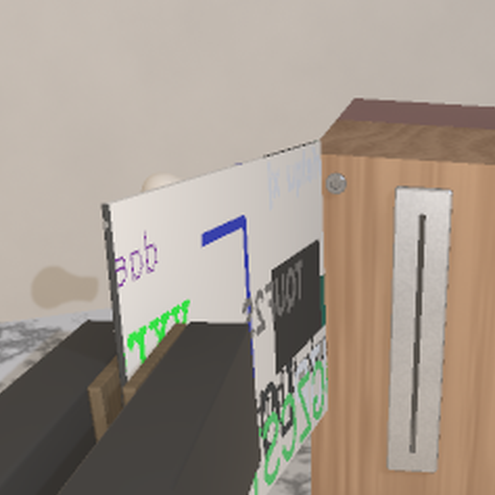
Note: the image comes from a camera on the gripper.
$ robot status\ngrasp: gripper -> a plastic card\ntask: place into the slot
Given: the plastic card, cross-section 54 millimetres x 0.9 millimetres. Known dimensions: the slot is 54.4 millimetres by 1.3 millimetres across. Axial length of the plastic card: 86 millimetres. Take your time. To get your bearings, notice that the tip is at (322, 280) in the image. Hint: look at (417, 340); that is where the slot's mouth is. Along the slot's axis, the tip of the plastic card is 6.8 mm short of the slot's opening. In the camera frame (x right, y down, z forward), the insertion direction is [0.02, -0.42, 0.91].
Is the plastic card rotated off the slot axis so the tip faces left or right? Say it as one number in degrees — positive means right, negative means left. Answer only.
7

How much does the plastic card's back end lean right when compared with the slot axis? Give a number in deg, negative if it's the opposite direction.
-7

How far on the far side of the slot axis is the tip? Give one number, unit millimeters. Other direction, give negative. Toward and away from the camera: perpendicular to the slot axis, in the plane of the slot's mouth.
-9.1

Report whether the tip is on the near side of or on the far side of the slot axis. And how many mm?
Near side, 9.1 mm

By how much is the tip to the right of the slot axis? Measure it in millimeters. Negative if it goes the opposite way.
-21.9

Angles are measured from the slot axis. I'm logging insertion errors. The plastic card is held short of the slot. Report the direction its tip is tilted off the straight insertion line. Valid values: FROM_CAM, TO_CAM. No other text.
FROM_CAM

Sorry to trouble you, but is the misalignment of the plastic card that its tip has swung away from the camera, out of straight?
Yes

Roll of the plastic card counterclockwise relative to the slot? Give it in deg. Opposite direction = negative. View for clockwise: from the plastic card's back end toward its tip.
3

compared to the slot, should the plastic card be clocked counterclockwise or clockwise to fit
clockwise

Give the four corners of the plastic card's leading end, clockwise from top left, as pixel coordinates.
(316, 148), (321, 148), (328, 402), (324, 401)

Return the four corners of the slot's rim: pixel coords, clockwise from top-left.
(419, 219), (425, 219), (415, 448), (409, 448)

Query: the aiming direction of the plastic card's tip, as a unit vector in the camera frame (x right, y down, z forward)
[0.12, -0.32, 0.94]

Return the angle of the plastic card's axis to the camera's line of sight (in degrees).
19°

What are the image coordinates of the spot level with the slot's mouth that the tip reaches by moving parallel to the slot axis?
(327, 270)

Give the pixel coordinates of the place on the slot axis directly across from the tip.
(415, 353)

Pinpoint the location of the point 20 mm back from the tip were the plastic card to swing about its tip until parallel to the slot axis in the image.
(305, 316)
